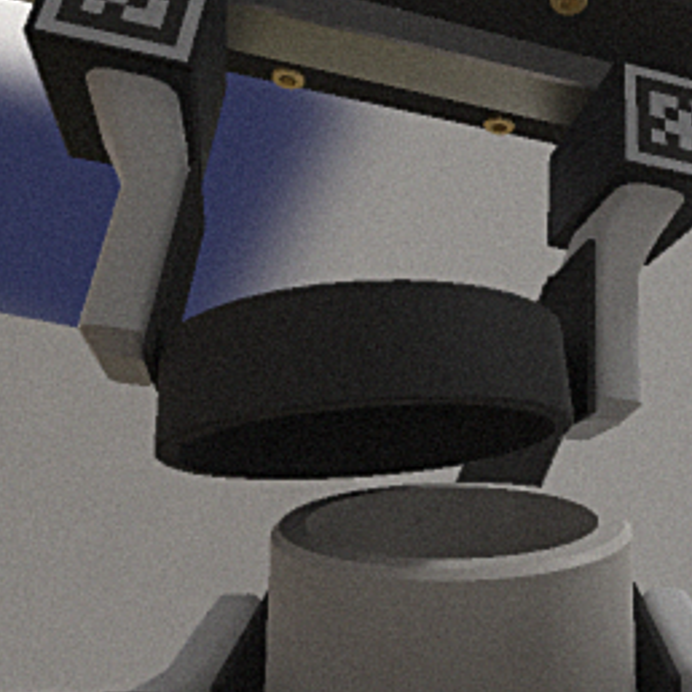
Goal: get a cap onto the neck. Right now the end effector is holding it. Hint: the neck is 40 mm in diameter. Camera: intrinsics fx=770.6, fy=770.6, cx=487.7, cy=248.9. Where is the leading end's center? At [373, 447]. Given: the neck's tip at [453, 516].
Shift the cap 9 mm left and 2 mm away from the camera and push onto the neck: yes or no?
No. That move goes the wrong way. Swing the cap's back end 4° right and 18° toward the camera, pivoting on its leading end. Move the cap 9 mm right and 2 mm away from the camera. Then slide it straight on.
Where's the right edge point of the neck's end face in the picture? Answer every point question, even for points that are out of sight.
[618, 512]
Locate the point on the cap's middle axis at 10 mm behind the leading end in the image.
[369, 360]
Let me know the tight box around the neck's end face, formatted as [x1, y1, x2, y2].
[279, 482, 624, 568]
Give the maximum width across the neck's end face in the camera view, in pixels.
345
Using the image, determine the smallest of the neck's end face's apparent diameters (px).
86
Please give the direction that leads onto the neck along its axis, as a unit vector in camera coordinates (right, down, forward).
[0.00, 0.99, -0.10]
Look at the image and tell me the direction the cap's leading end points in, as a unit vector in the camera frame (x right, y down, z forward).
[0.10, 0.91, -0.40]
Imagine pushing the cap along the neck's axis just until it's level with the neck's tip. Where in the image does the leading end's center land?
[371, 521]
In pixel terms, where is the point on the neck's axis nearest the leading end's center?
[453, 444]
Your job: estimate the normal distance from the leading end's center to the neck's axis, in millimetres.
9
